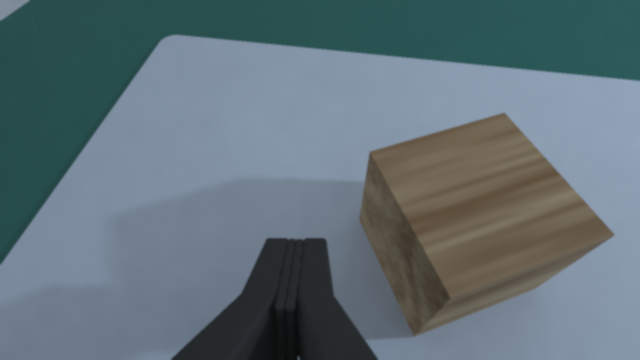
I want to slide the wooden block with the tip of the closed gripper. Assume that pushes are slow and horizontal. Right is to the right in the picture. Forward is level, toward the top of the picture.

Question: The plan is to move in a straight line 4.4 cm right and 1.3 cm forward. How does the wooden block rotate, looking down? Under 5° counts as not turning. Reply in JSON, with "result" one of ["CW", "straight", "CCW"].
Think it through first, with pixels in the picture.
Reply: The push goes from (296, 266) to (424, 230).
In the picture, it goes mostly right.
The center of mass is at (458, 225). Projected to the push's height, it's at (464, 217).
The push's line passes through the center of mass.
Pushing right, through the center of mass, slides it with almost no turn.
Answer: {"result": "straight"}

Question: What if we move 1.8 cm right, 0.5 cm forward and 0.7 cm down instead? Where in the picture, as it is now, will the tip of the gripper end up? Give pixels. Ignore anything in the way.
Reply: (350, 260)

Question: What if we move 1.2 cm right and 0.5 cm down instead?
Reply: (332, 271)

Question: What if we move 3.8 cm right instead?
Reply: (414, 265)
